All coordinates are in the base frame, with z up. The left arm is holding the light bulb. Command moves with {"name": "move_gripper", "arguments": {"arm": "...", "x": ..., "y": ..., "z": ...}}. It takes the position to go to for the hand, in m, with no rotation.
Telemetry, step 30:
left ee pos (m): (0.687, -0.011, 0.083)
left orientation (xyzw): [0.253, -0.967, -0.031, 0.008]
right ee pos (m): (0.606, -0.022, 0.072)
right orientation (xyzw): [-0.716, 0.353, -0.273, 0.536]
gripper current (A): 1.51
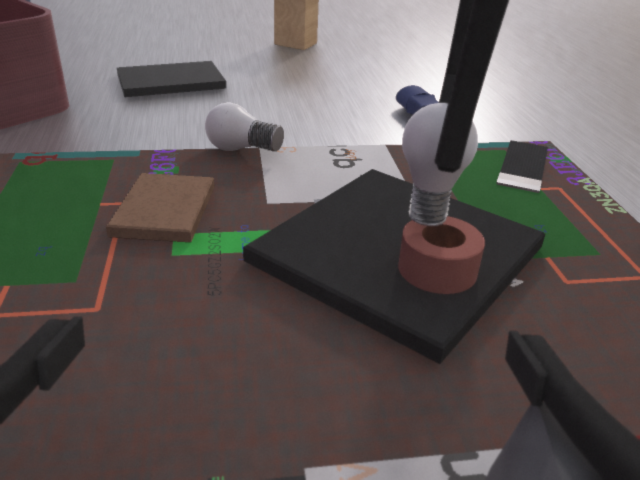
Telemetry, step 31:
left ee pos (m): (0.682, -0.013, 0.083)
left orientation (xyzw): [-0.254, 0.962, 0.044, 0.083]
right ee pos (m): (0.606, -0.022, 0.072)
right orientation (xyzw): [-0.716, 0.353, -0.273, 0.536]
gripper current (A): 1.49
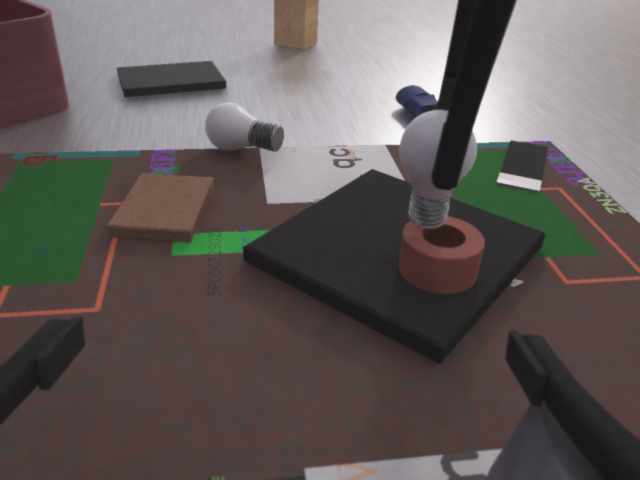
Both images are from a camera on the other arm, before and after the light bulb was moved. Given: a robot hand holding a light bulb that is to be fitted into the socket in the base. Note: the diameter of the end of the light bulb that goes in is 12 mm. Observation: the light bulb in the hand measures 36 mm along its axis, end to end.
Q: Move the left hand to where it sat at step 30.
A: {"name": "move_gripper", "arguments": {"arm": "left", "x": 0.687, "y": -0.011, "z": 0.083}}
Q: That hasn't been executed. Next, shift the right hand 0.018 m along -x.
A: {"name": "move_gripper", "arguments": {"arm": "right", "x": 0.588, "y": -0.022, "z": 0.072}}
